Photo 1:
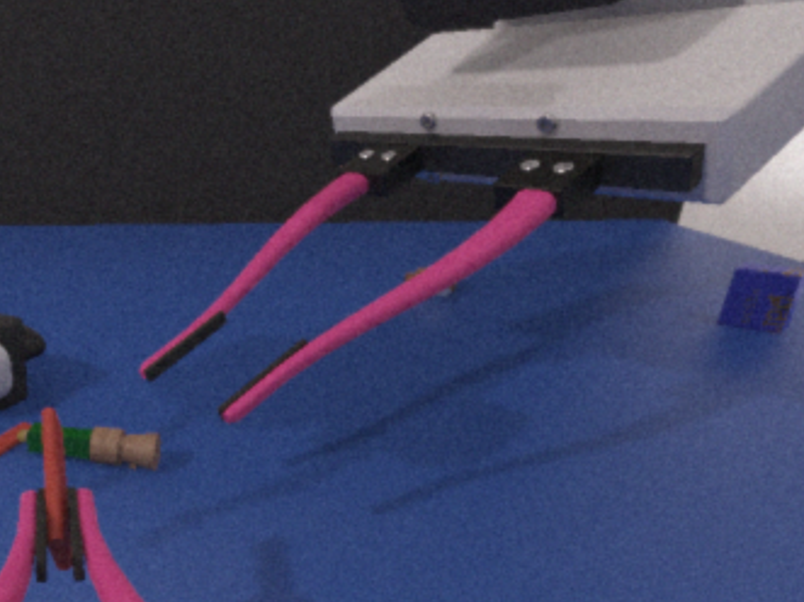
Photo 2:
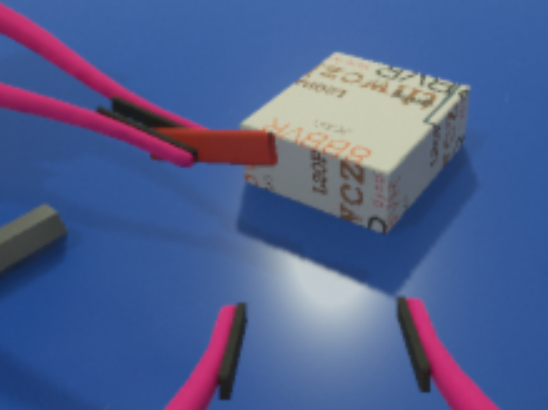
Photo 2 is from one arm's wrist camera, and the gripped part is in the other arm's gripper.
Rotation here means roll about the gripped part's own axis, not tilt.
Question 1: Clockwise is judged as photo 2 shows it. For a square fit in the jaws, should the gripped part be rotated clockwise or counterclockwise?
Counterclockwise

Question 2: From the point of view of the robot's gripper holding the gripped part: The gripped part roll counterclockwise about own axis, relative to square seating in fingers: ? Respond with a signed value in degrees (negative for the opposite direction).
13
